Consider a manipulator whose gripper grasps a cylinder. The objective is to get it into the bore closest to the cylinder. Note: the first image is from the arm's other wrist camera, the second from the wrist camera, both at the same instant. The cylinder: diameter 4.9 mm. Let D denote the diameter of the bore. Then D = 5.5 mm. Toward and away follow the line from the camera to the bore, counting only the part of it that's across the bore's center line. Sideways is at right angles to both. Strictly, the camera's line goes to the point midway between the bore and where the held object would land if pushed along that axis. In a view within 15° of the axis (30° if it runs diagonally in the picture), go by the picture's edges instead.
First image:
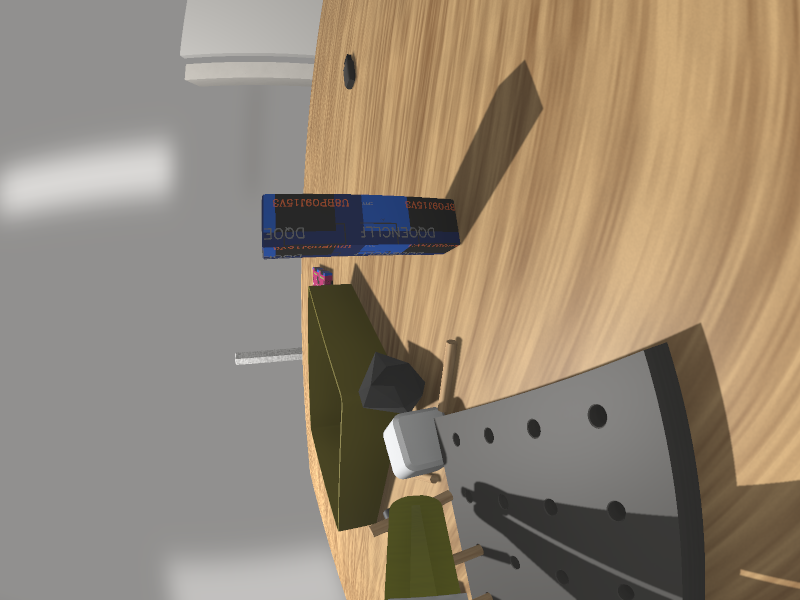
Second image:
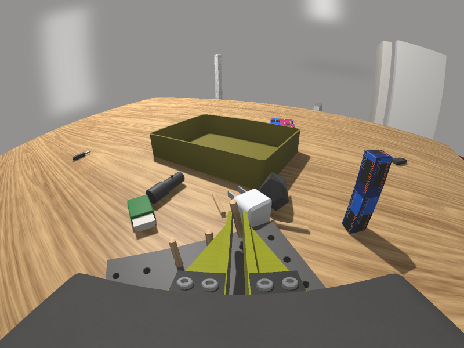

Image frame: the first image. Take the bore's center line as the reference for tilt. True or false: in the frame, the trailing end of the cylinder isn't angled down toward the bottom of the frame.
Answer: False
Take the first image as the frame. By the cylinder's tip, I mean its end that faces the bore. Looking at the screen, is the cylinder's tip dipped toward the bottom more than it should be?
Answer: No
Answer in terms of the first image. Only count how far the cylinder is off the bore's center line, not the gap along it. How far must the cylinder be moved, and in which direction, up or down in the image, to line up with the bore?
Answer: 3.1 mm down
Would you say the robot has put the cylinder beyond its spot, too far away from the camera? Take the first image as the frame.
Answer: Yes
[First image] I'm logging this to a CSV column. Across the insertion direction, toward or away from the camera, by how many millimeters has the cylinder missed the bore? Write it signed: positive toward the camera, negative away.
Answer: -6.4
